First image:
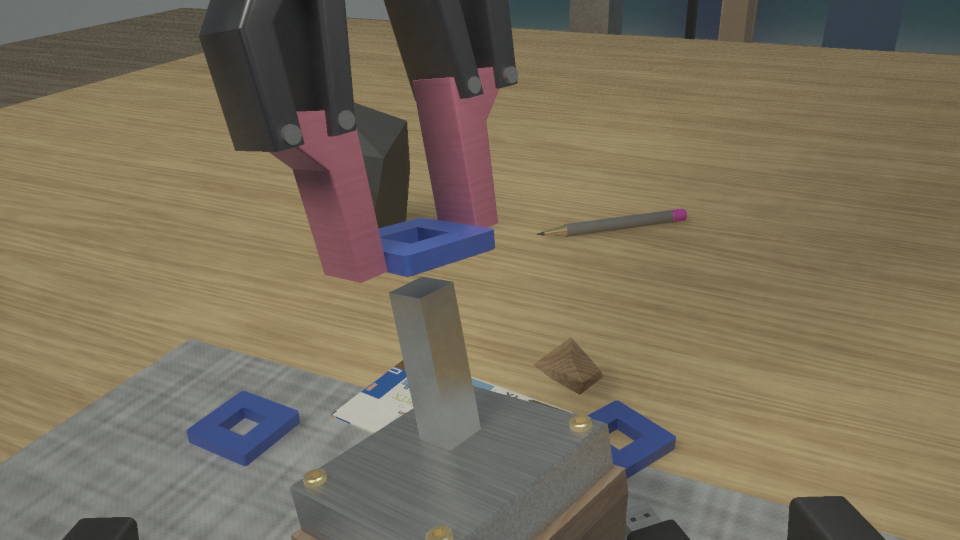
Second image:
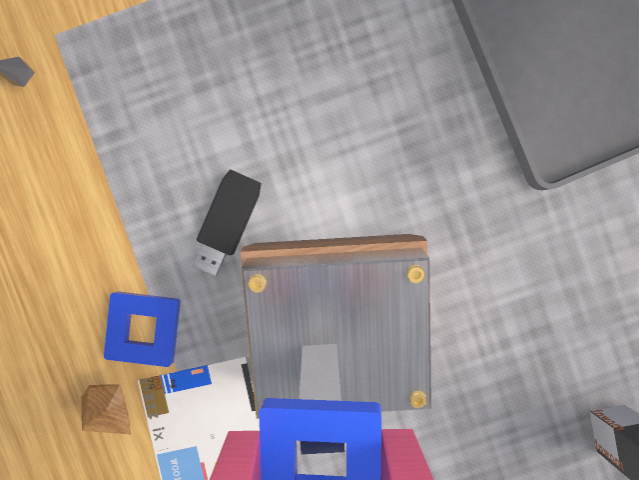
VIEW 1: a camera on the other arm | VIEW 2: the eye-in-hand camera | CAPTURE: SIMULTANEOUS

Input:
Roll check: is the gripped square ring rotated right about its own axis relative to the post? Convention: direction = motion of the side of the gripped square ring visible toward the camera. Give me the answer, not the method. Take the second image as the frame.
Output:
yes
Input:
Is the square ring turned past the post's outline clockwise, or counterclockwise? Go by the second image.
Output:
clockwise
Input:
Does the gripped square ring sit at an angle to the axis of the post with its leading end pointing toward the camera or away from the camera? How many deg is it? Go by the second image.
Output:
away, 1 degree
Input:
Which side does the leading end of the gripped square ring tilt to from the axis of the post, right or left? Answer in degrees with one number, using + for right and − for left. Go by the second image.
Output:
6
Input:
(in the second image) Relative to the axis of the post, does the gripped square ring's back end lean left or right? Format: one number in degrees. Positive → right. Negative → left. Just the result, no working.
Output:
-6
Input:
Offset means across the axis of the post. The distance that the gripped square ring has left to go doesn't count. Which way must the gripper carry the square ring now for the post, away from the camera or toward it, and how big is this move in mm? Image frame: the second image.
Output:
Away from the camera, 1 mm.
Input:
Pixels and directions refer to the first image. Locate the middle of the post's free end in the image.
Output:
(420, 287)
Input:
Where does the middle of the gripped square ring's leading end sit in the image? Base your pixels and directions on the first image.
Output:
(415, 254)
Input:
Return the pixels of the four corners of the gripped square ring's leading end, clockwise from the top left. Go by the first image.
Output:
(334, 260), (422, 235), (497, 248), (407, 277)
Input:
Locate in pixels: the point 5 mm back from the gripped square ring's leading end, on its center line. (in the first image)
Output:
(414, 237)
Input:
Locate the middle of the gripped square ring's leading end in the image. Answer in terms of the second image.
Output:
(321, 452)
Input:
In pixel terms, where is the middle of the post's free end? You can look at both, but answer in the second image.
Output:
(321, 433)
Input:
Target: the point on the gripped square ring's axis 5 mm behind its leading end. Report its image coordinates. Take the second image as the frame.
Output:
(320, 463)
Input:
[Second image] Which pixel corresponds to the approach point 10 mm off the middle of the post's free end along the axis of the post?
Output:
(321, 455)
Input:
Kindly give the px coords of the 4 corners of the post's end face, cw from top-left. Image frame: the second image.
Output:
(298, 415), (342, 412), (344, 452), (301, 454)
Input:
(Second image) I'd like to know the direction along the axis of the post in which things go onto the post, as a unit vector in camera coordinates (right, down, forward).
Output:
[0.00, -0.23, 0.97]
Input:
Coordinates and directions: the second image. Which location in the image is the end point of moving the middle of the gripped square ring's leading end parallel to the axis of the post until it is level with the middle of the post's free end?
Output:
(321, 431)
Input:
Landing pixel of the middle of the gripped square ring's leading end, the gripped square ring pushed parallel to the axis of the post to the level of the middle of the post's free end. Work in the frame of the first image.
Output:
(422, 287)
